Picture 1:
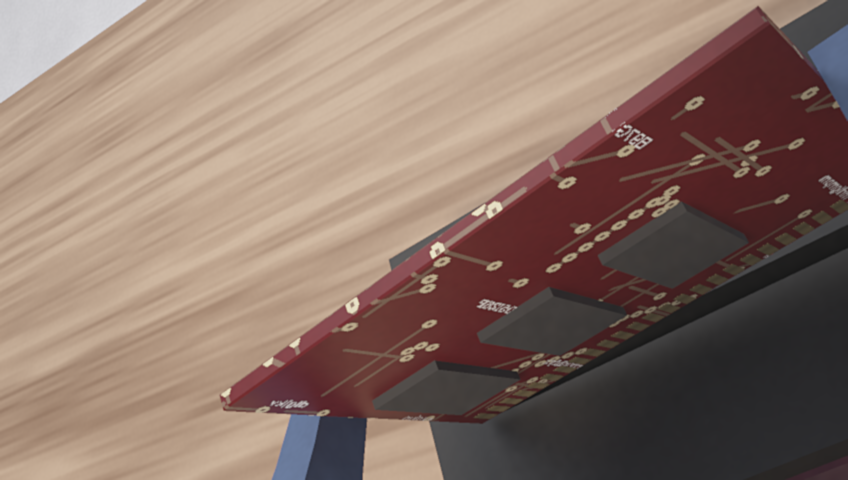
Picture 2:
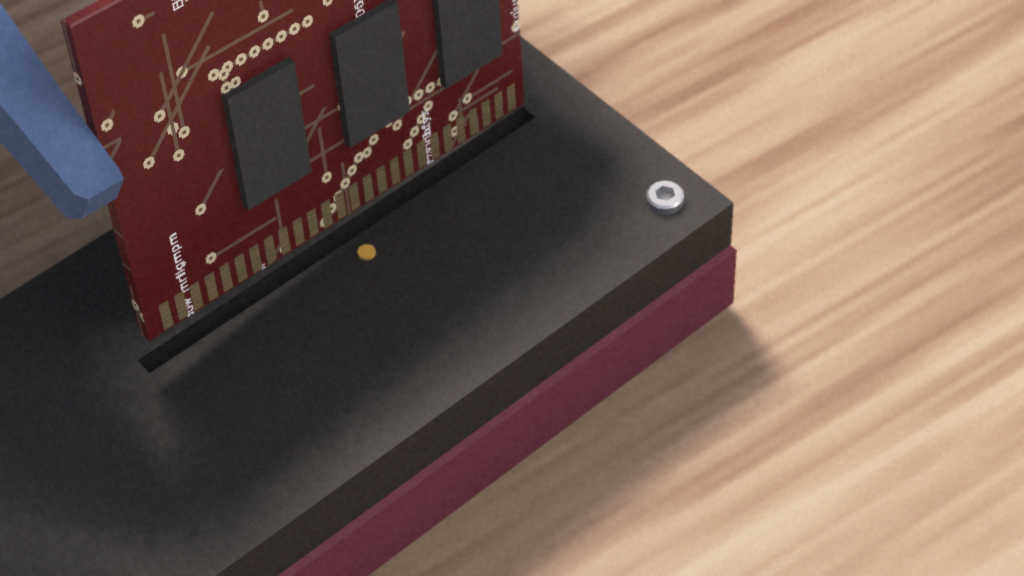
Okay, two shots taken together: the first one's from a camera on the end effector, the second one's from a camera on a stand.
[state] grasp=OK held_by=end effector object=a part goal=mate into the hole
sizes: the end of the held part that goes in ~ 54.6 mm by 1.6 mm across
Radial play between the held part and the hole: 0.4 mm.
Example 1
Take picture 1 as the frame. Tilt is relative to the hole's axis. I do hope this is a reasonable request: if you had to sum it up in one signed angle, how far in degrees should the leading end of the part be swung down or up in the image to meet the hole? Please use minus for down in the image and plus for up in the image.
-7.0°

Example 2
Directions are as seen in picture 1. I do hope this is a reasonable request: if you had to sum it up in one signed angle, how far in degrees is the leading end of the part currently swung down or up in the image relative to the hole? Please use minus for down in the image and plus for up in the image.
+7.0°

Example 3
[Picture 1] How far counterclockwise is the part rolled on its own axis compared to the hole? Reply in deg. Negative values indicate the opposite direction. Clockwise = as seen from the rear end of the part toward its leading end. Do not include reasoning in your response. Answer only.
2.9

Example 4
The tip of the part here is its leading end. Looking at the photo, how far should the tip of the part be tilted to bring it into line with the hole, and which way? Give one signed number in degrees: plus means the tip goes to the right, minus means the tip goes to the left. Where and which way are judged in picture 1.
-2.7°

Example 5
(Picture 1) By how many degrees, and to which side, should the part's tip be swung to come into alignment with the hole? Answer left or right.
2.7 degrees, left
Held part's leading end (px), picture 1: (668, 307)
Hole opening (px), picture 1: (681, 316)
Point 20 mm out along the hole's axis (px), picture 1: (604, 265)
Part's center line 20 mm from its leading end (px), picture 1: (580, 281)
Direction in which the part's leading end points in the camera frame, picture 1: [0.61, 0.18, 0.77]
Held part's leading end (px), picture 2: (343, 213)
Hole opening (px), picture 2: (345, 233)
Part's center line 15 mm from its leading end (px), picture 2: (327, 108)
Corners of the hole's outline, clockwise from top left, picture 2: (137, 360), (522, 106), (535, 117), (149, 373)
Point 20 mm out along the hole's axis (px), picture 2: (324, 111)
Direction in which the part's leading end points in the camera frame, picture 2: [0.05, 0.72, 0.69]
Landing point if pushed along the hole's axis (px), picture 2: (346, 233)
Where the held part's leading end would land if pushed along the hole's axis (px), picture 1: (680, 315)

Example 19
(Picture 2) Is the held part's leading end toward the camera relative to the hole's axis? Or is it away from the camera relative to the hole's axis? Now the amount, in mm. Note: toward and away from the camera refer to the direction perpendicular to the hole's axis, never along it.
Toward, 0.1 mm
